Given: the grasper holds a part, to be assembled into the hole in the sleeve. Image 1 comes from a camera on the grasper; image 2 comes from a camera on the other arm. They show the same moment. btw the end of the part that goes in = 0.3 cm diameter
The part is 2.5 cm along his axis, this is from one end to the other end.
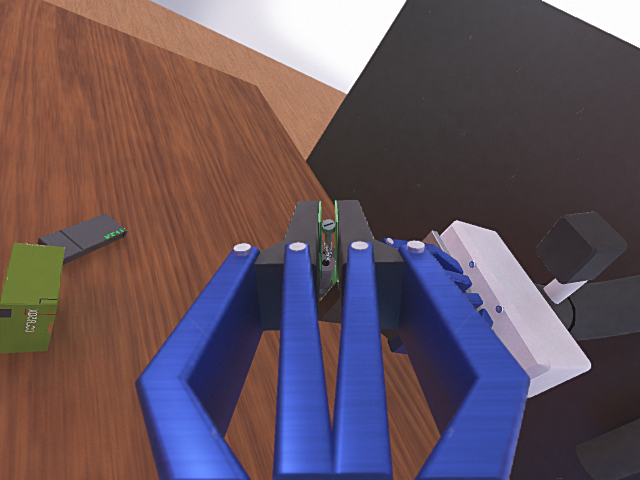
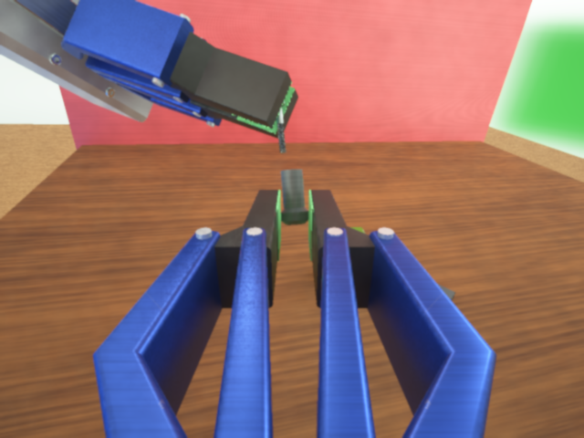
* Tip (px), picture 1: [328, 258]
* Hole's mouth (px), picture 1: [325, 262]
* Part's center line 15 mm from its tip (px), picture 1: [328, 239]
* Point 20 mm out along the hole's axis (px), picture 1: [332, 236]
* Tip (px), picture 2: [282, 152]
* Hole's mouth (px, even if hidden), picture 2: [291, 170]
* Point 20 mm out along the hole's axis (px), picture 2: [288, 124]
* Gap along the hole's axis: 8 mm
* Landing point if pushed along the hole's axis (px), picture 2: [284, 171]
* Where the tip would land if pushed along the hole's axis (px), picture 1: [325, 268]

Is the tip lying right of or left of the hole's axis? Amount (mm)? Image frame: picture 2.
3 mm left

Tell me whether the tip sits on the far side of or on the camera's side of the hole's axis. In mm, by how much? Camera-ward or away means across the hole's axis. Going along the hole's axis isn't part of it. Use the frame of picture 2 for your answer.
1 mm to the far side

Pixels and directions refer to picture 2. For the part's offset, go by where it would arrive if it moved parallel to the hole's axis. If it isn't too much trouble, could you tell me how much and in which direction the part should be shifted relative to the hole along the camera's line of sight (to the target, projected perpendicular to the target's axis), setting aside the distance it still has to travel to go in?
1 mm toward the camera

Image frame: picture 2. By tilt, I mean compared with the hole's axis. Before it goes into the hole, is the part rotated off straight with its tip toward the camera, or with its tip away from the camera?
It's rotated with its tip toward the camera.

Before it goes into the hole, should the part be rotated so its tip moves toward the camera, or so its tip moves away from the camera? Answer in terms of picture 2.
It should be rotated so its tip moves away from the camera.

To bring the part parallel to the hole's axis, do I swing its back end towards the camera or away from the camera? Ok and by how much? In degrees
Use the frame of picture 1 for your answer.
5 degrees away

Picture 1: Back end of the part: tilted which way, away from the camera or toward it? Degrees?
Toward the camera, 5°
